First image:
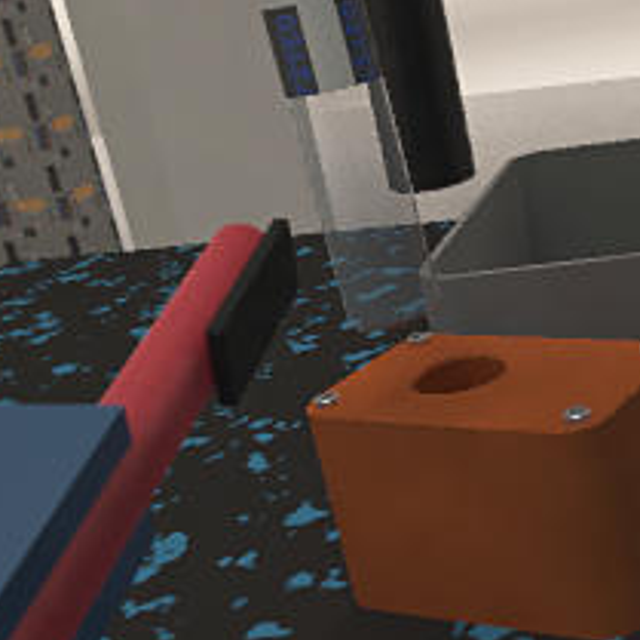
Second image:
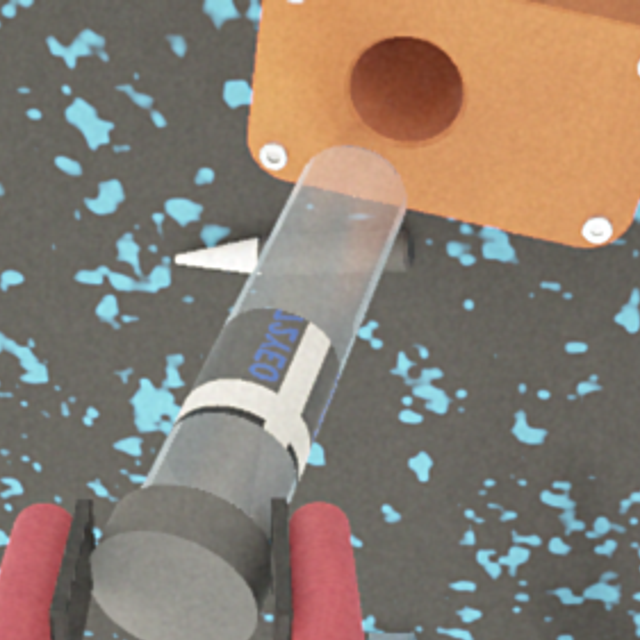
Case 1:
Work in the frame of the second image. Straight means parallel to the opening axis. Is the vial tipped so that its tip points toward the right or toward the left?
Its tip points toward the right.
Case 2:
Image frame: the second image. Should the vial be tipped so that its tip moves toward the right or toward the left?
Its tip should move toward the left.
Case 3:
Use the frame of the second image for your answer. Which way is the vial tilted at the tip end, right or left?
Right
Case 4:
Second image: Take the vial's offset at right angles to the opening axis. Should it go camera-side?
Yes.
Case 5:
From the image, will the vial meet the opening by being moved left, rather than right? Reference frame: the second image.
No
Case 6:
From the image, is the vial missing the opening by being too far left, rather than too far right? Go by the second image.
Yes
